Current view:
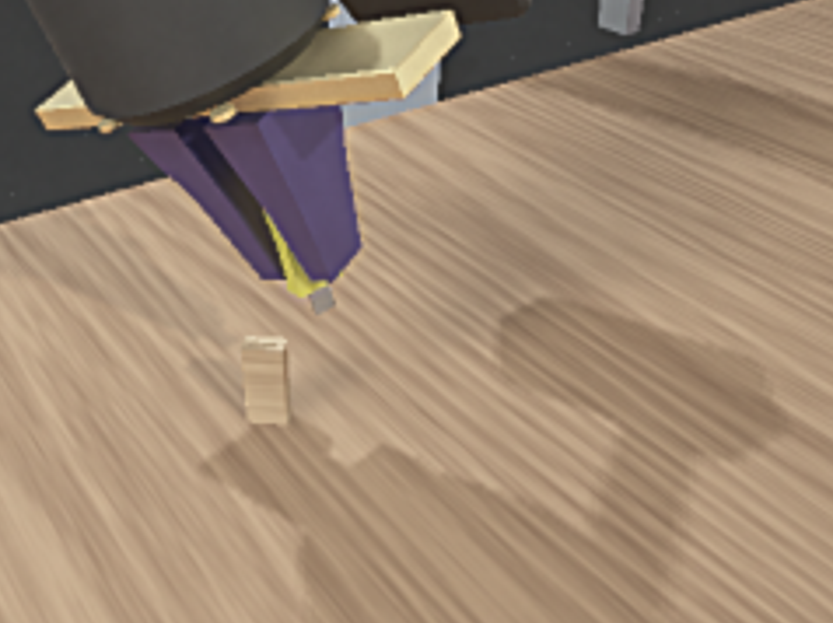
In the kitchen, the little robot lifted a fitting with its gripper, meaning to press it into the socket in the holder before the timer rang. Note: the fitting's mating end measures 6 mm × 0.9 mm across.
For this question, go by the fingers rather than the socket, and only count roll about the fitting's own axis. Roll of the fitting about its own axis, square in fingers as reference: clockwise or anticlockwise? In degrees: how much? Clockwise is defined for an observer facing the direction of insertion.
Unclear from this view: probably between 75.0° clockwise and 14.0° clockwise. A closer look or another angle would help.

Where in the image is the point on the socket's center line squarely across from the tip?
(260, 306)

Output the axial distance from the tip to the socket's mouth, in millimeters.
11.2 mm

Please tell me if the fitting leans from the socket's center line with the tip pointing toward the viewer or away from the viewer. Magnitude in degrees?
Hard to tell from this view: probably between 14.0° toward and 28.0° away. I'd look again from closer, or from another side.

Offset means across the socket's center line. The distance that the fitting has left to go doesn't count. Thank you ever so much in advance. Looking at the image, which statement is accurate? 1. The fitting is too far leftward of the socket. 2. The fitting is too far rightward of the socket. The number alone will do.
2

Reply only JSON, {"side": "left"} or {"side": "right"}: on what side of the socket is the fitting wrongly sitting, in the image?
{"side": "right"}

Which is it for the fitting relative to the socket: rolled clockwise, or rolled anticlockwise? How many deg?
Hard to tell from this view: somewhere between 9.0° anticlockwise and 70.0° anticlockwise. I'd look again from closer, or from another side.

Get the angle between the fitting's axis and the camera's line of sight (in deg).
63.5°

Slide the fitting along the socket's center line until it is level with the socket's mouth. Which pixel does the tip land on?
(327, 348)

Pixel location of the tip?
(325, 310)

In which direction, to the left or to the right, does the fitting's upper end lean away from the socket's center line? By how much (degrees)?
Unclear from this view: probably between 38.0° left and 6.0° left. I'd look again from closer, or from another side.

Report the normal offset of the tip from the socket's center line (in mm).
16.2 mm
